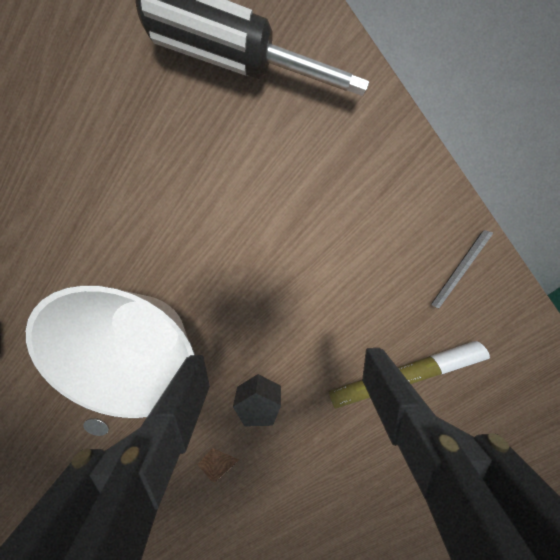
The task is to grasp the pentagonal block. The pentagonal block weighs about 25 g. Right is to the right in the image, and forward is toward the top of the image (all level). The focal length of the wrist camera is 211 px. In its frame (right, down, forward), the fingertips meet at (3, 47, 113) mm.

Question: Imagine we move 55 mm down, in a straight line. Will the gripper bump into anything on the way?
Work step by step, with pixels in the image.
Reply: Path of the gripper's tip: (285, 368) to (282, 316)
Height above the table: 70 mm to 16 mm
Nothing is in the way.
Answer: No

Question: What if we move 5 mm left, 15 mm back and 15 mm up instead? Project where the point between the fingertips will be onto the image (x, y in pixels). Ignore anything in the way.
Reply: (276, 414)

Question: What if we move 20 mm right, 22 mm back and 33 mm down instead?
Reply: (311, 357)

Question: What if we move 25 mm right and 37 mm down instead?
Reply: (318, 328)

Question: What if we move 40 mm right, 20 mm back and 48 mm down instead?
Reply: (333, 342)
